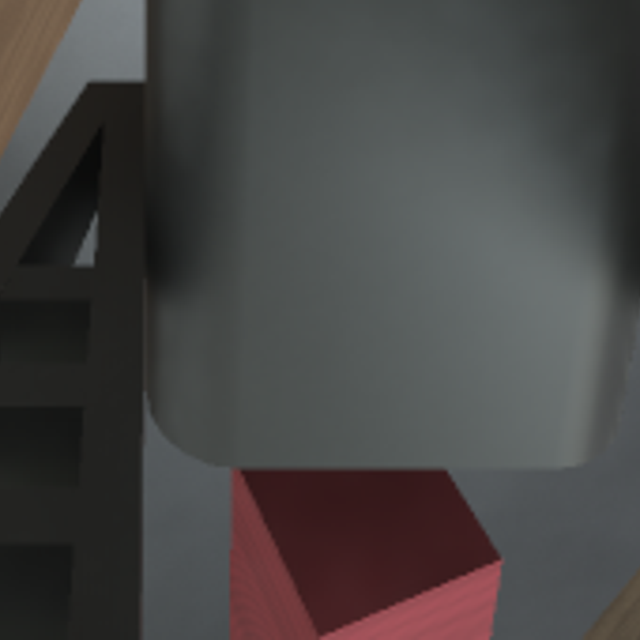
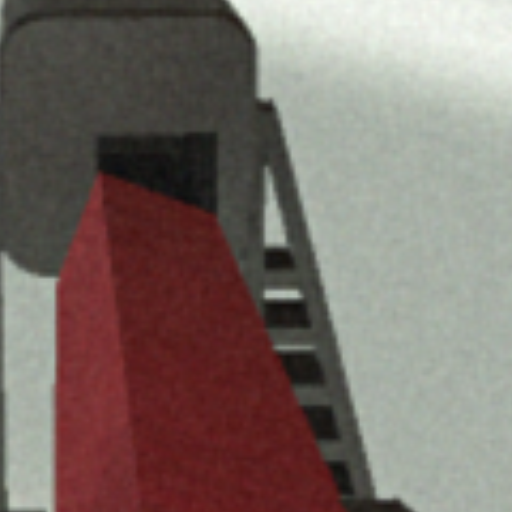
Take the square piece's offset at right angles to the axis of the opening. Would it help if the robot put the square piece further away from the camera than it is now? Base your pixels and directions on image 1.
Yes
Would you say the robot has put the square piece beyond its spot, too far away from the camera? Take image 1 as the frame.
No
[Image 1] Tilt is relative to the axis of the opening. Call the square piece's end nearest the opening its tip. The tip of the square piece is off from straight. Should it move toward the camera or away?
away
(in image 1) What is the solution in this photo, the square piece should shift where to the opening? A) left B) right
A
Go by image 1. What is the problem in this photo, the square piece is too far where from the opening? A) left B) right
B
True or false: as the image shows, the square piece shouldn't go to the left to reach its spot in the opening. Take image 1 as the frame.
False
